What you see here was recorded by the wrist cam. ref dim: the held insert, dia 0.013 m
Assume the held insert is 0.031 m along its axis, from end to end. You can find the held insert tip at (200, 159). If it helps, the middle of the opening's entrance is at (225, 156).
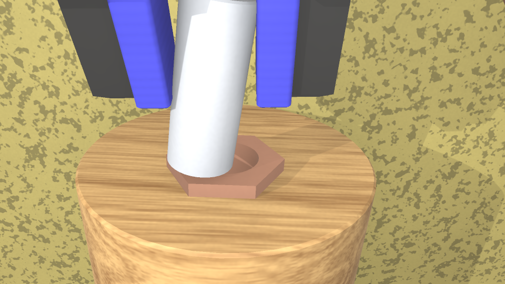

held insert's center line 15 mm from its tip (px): (209, 88)
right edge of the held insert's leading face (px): (232, 162)
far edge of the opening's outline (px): (224, 141)
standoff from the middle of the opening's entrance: 0.19 cm
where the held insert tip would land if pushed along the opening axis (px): (200, 167)

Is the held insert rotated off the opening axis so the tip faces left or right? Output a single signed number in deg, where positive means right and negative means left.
-7

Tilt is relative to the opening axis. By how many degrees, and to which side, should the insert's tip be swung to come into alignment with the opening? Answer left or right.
7 degrees, right

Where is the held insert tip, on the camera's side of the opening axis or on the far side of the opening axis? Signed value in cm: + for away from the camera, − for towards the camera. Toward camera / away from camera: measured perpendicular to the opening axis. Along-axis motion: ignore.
-0.44

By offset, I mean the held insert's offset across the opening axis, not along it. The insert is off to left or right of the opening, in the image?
Left

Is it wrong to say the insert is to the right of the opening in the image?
Yes
